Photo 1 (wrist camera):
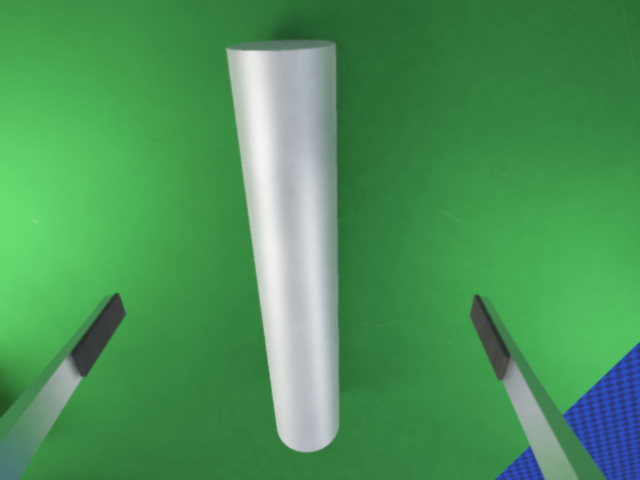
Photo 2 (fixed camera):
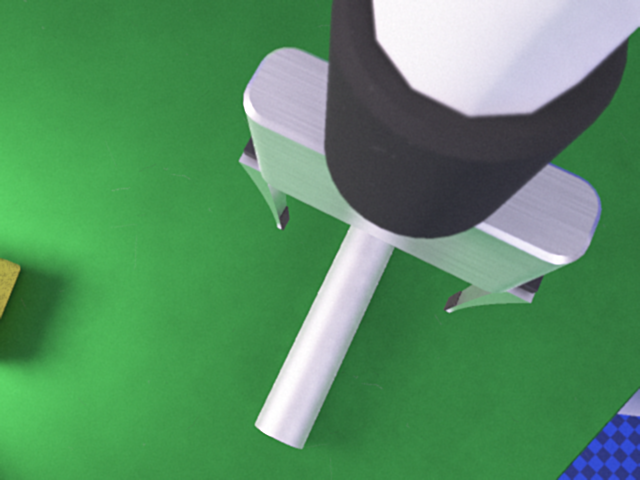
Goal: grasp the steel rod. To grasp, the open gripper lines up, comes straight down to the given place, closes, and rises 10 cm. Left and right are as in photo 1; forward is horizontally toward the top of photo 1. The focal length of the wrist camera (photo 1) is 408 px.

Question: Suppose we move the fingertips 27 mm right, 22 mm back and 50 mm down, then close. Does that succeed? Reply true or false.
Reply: true

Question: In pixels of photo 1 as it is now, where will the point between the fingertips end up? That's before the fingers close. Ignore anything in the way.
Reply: (365, 270)

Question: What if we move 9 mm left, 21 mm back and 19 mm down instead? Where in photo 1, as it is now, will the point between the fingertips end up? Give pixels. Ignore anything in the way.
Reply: (275, 314)

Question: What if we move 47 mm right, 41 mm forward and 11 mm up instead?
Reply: (487, 199)

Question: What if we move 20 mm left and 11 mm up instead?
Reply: (222, 327)

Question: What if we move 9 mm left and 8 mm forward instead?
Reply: (264, 282)
